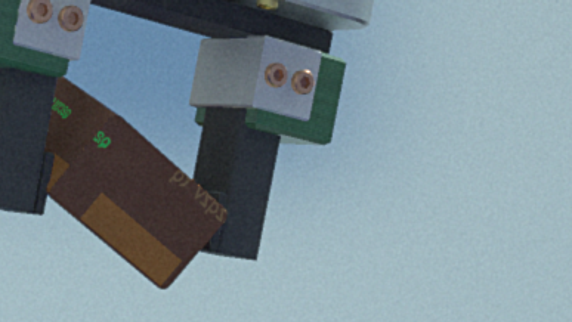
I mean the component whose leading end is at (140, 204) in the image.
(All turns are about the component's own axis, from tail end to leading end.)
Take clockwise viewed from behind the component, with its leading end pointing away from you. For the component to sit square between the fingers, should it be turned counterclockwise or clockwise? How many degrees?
Clockwise, 23.8°
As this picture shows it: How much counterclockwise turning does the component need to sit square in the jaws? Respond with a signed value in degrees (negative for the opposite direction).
23.8
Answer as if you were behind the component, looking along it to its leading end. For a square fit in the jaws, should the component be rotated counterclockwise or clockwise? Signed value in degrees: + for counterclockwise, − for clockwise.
-23.8
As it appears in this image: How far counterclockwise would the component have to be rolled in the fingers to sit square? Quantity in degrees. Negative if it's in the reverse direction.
23.8
